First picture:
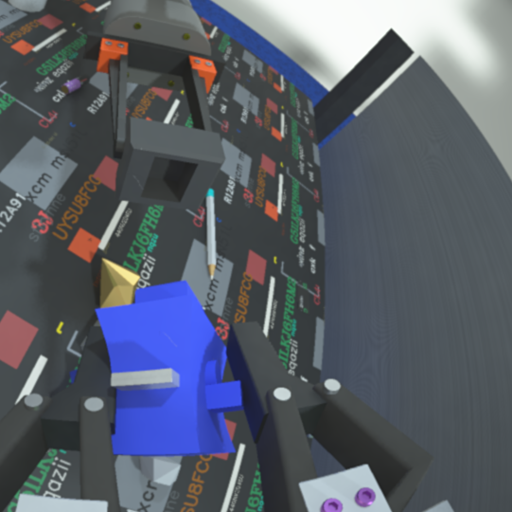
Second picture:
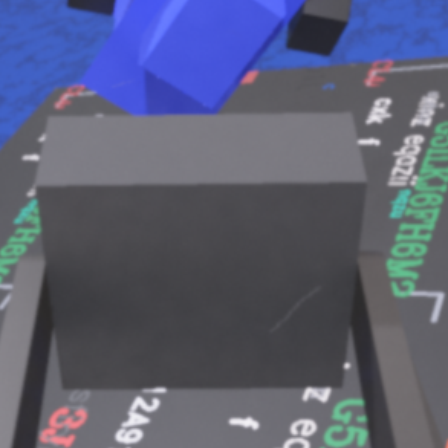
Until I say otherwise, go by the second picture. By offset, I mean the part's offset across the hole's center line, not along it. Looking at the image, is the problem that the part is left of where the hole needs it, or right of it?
It's right of it.
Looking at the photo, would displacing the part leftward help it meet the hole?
Yes
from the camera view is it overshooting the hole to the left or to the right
to the right
